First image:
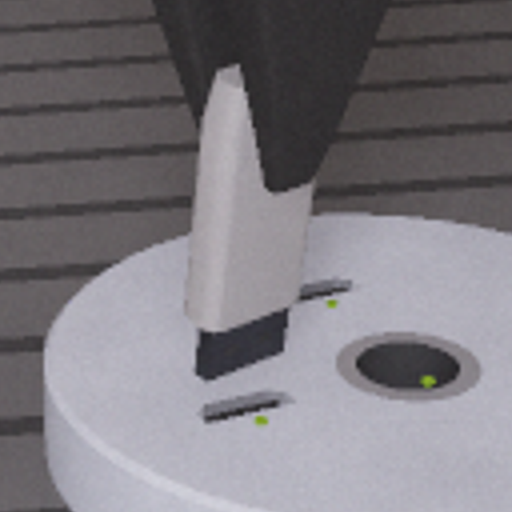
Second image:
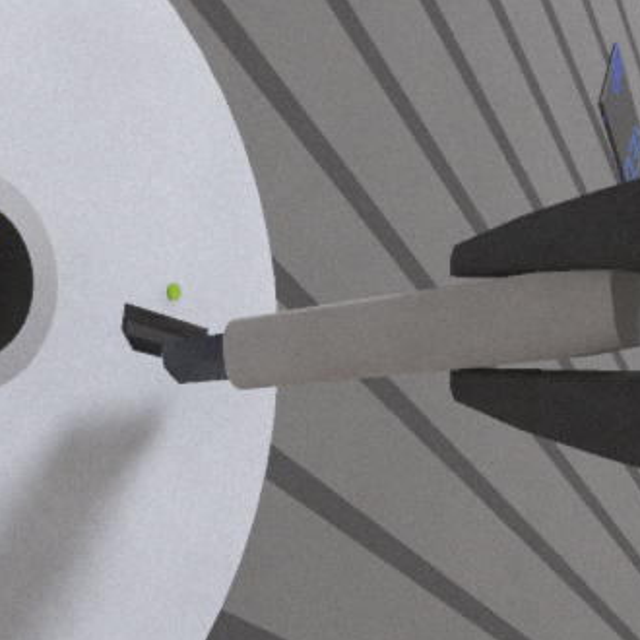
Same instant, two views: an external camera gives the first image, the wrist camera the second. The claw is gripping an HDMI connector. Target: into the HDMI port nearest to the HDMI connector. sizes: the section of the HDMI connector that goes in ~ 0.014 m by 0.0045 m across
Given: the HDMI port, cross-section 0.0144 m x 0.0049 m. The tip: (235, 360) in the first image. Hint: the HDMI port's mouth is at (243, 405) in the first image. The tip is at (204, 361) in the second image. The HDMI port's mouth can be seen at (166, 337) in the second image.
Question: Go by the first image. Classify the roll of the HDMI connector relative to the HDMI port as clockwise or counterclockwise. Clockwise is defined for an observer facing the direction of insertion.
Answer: Counterclockwise

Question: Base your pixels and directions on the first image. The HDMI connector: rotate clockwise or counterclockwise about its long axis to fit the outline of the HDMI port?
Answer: Clockwise

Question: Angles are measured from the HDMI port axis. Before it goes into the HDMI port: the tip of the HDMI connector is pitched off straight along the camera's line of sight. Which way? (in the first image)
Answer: Away from the lens

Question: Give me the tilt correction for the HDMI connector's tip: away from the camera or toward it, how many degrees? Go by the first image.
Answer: Toward the camera, 6°

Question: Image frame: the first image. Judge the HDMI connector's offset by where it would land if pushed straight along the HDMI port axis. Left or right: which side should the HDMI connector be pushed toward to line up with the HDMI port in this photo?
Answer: right

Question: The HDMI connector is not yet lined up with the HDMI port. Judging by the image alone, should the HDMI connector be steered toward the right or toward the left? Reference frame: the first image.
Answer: Toward the right

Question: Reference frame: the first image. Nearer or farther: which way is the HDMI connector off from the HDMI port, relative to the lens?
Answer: Farther

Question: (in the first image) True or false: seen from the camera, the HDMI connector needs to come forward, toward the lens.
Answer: True

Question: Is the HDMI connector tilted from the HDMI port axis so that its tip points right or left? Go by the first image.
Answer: Left

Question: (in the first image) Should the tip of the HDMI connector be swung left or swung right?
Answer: It should be swung right.

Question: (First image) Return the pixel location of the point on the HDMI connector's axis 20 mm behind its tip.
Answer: (249, 240)

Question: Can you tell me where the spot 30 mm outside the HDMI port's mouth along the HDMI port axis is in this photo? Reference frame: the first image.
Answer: (250, 212)

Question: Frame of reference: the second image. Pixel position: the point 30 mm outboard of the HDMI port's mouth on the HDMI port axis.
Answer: (402, 340)

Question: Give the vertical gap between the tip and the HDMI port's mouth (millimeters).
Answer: 5.9

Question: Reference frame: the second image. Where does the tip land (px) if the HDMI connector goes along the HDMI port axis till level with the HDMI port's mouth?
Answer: (164, 360)

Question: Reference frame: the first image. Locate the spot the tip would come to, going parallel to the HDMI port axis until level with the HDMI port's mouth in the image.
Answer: (233, 397)
